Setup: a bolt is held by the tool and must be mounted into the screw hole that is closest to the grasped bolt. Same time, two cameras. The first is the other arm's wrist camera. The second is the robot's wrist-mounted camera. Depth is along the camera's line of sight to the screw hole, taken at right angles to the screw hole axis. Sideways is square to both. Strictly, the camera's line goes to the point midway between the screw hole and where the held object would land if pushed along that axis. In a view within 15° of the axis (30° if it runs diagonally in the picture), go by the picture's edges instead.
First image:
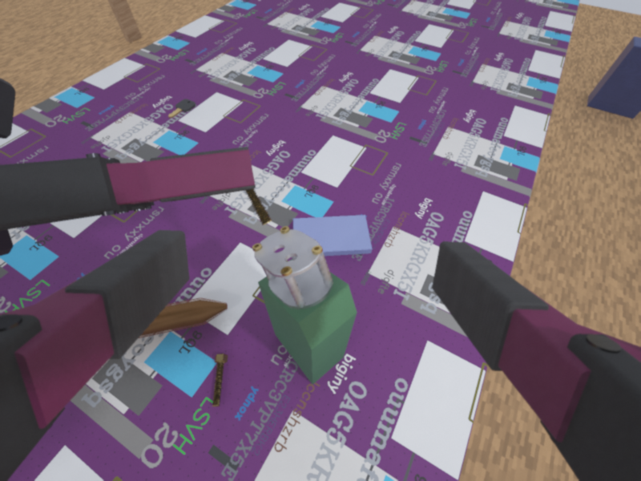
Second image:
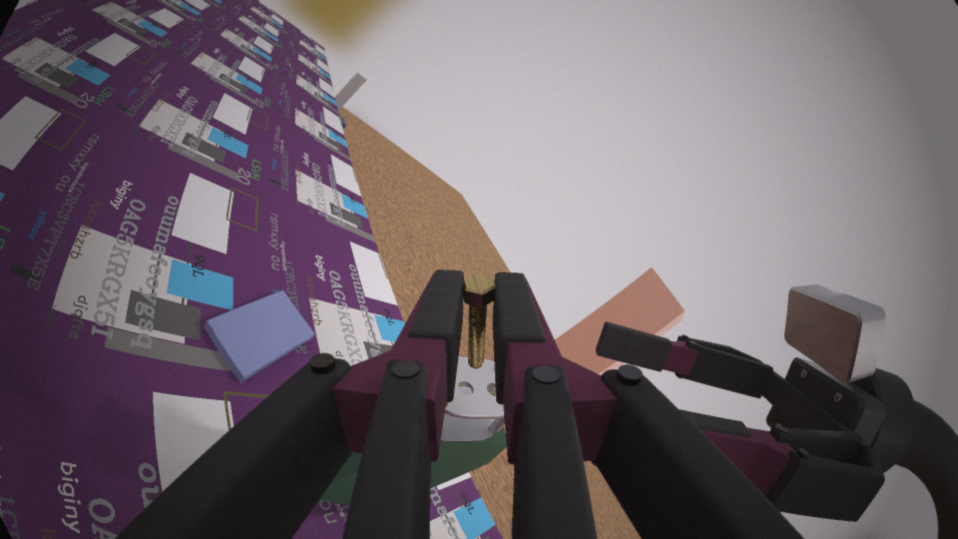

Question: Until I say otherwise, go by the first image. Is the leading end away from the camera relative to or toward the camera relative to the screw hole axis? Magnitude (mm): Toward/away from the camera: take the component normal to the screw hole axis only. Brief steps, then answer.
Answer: The first image: leading end at (267, 222), screw hole at (278, 248)
The second image: leading end at (475, 362), screw hole at (465, 388)
Let g be the gap along the axis, d the offset away from the first image's camera, and s the offset to the right in the first image
s ≈ -0.1 mm
In the first image it looks 14.7 mm out along the axis: 0.84 g + 0.54 d = 14.7
In the second image it looks -2.0 mm across the axis (right is positive): -0.94 d - 0.34 s = -2.0
Solving: g = 16.1 mm, d = 2.2 mm
Final answer: Away, 2.2 mm
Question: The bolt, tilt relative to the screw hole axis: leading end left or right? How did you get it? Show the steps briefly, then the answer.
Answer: Leading end at (267, 222)
10 mm back along its center line: (257, 205)
If it were straight, that would be at (260, 206)
The difference has a component of 1.6 px left
At about 1.99 px/mm, that's 1.6 / 1.99 = 0.8 mm
Its tail end leans asin(0.8 / 10) = 5° that way, so its leading end points right
Final answer: Right
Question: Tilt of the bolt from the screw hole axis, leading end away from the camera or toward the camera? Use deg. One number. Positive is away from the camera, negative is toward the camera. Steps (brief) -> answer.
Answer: If it were straight, the bolt would be seen about 63° from end-on
It's seen about 83° from end-on
Its tail end leans 83 - 63 = 20° away from the camera, so its leading end points toward the camera
Final answer: -20
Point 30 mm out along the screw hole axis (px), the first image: (258, 201)
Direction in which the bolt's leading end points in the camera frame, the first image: [0.44, 0.87, 0.24]
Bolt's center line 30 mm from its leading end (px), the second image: (478, 302)
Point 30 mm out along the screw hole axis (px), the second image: (496, 340)
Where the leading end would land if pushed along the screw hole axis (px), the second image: (460, 386)
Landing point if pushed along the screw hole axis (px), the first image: (277, 246)
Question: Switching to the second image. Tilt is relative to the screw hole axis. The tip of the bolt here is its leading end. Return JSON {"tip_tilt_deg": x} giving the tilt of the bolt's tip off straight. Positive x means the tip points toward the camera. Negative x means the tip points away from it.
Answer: {"tip_tilt_deg": -12}
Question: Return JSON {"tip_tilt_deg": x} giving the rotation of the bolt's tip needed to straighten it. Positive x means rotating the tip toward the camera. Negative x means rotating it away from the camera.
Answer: {"tip_tilt_deg": 12}
